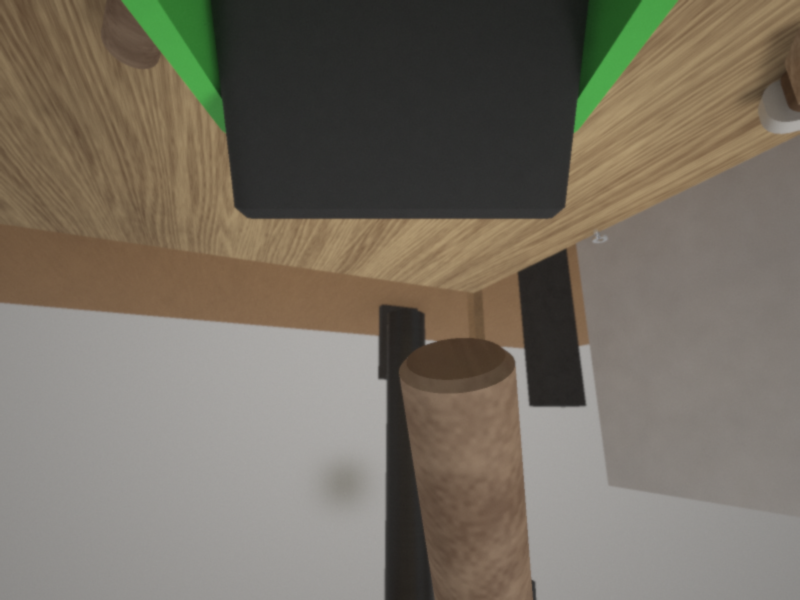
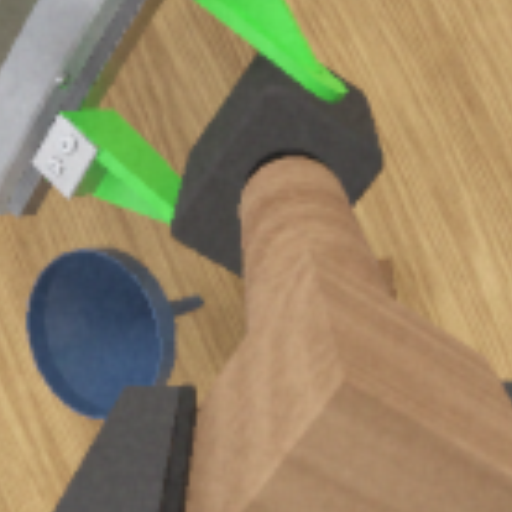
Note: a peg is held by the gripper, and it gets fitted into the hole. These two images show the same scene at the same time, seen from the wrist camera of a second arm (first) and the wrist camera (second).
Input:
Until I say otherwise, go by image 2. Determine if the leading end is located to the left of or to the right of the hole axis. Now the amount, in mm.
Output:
right, 0.5 mm
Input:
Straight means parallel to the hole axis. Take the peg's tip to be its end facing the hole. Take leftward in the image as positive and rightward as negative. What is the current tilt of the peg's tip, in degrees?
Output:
3.8°
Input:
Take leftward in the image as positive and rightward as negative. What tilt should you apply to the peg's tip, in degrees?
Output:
-3.8°
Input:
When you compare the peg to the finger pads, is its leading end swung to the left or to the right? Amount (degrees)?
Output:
left, 3.7 degrees
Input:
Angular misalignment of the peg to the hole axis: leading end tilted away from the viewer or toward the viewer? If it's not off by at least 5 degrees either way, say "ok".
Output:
away
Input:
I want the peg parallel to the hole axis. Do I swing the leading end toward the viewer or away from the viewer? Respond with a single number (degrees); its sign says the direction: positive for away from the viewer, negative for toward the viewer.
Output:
-7.4
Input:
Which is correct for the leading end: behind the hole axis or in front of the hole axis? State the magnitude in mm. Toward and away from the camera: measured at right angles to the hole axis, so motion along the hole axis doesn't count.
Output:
in front, 8.6 mm
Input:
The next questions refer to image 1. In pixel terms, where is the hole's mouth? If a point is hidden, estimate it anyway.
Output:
(416, 209)
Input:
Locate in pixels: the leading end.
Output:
(454, 356)
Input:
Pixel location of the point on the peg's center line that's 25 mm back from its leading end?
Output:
(468, 468)
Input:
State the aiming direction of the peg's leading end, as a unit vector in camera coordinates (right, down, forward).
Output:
[-0.14, -0.95, -0.26]
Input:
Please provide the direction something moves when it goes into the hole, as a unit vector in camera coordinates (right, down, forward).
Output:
[0.00, -0.96, -0.29]
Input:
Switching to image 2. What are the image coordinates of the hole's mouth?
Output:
(290, 192)
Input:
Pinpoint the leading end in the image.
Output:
(292, 206)
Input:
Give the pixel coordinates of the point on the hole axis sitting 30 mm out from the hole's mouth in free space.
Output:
(291, 251)
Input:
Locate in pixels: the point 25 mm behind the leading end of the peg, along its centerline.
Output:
(303, 248)
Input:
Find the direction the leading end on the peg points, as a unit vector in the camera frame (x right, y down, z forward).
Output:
[-0.09, -0.47, 0.88]
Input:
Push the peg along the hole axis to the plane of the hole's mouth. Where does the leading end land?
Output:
(291, 158)
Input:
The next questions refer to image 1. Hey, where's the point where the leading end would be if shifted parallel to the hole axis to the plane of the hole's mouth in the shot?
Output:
(461, 211)
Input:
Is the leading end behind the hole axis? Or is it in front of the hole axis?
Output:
in front
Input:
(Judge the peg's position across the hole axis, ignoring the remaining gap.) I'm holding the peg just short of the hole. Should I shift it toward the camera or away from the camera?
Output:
I should shift it away from the camera.
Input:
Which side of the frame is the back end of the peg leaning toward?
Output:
Right
